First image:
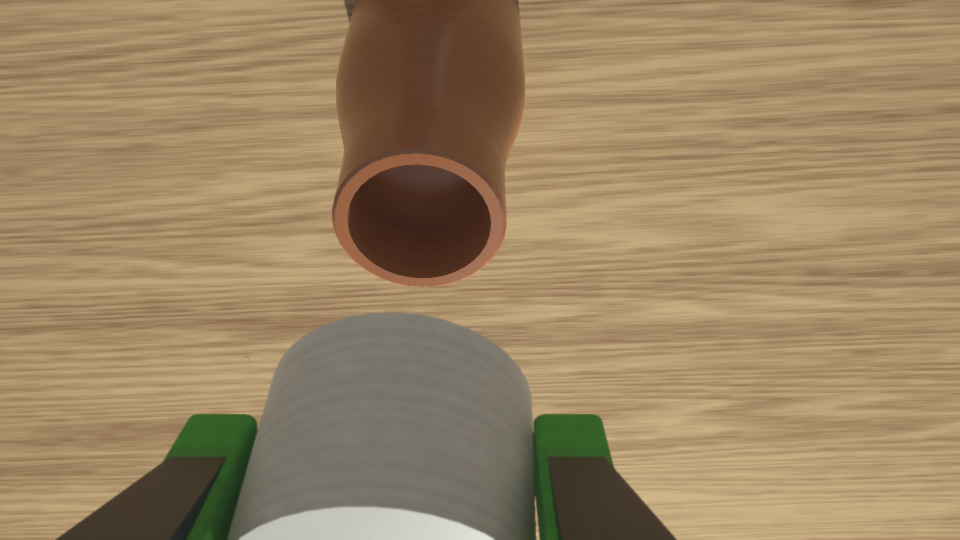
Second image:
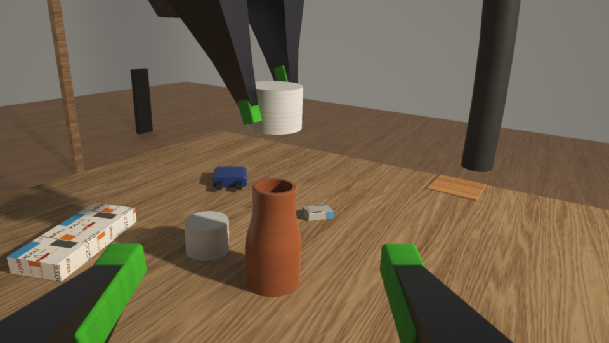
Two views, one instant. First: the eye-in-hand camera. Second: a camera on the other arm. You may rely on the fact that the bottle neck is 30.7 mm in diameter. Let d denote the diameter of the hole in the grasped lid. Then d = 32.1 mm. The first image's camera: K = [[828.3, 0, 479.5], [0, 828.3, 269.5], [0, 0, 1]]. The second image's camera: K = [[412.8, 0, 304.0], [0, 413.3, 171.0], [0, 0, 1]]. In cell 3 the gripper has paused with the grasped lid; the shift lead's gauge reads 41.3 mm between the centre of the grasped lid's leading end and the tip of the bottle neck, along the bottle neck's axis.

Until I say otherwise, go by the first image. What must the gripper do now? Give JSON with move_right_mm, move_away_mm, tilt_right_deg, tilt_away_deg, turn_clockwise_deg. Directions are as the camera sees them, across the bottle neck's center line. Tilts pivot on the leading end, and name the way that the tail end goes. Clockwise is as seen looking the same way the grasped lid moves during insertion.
{"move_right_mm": 0.1, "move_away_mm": 1.0, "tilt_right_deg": 1, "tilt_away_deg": 0, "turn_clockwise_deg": 0}
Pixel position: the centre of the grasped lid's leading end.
(402, 404)
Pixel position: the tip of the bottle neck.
(419, 224)
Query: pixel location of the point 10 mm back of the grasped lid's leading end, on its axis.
(395, 465)
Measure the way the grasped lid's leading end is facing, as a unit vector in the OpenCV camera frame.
[0.02, -0.66, 0.75]
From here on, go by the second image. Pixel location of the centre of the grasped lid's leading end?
(274, 127)
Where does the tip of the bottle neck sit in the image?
(274, 185)
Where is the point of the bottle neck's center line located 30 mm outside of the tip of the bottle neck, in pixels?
(275, 144)
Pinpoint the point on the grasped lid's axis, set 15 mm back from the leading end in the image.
(275, 105)
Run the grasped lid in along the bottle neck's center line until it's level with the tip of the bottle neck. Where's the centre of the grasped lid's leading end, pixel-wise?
(273, 185)
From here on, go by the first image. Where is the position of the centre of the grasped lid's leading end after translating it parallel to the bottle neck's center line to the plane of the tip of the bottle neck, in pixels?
(419, 220)
